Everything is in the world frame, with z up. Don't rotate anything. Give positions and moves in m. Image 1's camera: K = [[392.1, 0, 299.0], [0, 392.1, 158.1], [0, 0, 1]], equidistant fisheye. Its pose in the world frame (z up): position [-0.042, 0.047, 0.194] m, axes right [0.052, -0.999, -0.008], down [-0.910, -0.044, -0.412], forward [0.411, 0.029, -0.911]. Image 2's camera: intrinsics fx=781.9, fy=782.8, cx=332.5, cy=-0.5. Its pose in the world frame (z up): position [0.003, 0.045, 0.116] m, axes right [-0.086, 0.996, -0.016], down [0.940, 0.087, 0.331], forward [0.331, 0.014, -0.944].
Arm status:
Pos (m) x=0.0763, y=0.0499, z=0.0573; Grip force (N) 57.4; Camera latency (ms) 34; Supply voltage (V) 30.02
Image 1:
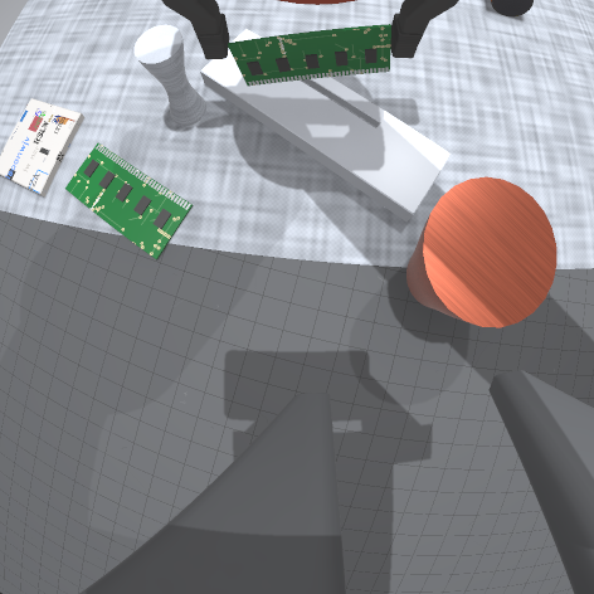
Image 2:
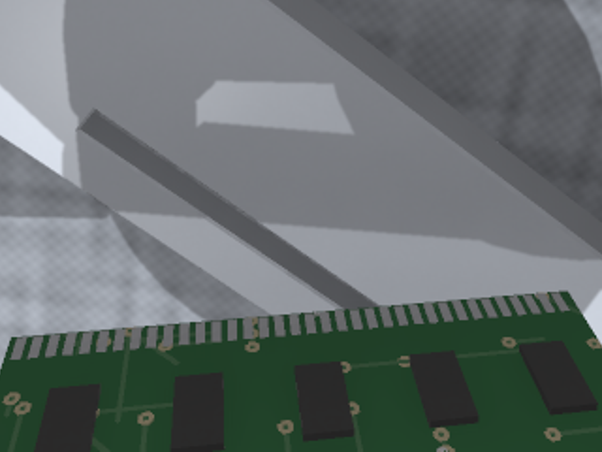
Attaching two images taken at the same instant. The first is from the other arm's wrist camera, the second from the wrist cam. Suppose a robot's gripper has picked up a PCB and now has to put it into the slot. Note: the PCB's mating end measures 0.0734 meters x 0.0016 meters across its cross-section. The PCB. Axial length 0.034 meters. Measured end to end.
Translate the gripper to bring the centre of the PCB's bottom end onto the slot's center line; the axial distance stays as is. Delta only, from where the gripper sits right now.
x=0.0026, y=-0.0012, z=0.0000
